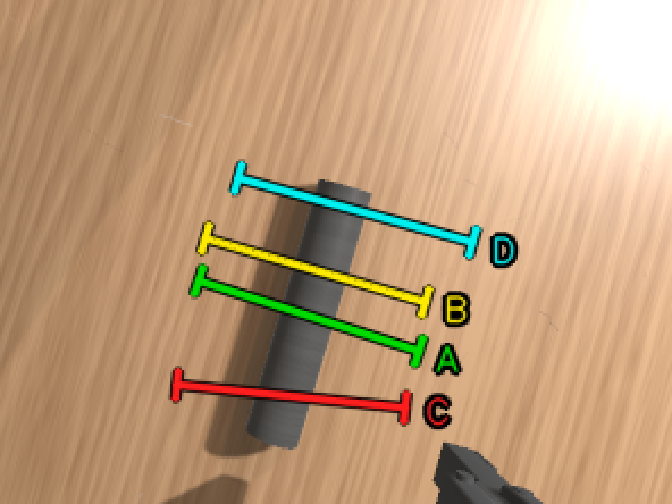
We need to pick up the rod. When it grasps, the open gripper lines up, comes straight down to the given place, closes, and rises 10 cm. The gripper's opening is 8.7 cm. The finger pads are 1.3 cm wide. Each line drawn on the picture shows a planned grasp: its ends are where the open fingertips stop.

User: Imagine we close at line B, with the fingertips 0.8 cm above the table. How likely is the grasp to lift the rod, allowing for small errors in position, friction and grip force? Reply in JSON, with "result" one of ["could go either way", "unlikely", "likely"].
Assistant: {"result": "likely"}
